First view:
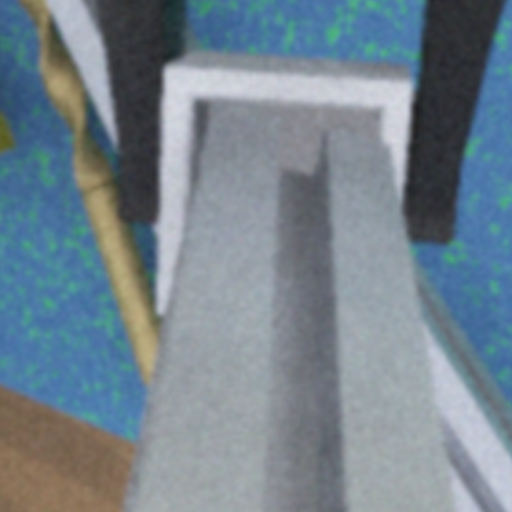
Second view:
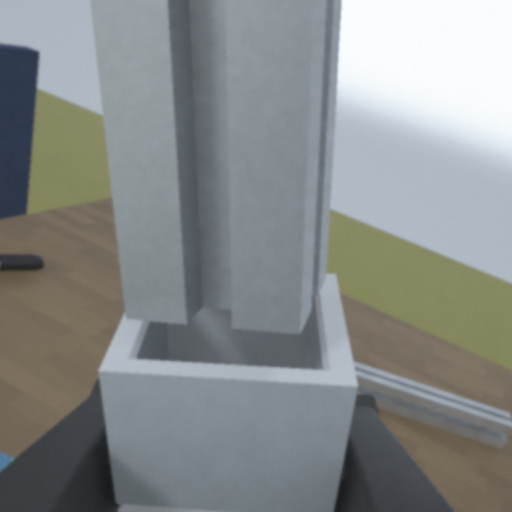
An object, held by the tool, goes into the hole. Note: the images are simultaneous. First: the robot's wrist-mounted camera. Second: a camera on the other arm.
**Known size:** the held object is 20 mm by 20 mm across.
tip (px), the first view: [280, 206]
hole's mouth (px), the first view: [280, 202]
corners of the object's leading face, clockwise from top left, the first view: [216, 95], [390, 144], [338, 311], [174, 266]
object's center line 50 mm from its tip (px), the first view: [273, 372]
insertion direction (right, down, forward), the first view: [0.07, -0.40, 0.91]
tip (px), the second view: [234, 297]
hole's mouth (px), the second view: [234, 315]
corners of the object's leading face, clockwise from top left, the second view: [126, 319], [186, 270], [325, 278], [300, 334]
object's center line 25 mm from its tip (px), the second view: [229, 66]
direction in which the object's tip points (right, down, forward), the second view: [0.03, 0.89, 0.46]
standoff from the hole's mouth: 0.0025 m
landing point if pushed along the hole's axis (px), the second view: [233, 315]
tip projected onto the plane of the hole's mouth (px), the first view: [281, 203]
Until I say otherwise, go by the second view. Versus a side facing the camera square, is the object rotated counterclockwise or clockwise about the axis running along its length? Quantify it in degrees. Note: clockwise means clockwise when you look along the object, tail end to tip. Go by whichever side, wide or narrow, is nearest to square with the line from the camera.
clockwise, 16°
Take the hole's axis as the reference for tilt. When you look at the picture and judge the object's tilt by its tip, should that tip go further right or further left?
The tip should go further left.
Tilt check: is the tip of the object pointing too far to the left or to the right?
right
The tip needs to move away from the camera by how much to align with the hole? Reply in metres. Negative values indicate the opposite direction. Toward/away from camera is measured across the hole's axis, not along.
-0.0001
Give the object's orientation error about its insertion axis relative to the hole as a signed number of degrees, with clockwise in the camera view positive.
12°
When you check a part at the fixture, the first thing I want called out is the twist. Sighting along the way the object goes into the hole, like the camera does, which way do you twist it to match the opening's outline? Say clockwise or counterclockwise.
counterclockwise
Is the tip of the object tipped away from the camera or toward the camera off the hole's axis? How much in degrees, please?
toward, 8°
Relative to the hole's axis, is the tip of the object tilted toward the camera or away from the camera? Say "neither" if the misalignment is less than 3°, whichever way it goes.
toward
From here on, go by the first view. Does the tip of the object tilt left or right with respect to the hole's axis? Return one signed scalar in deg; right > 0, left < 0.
-3
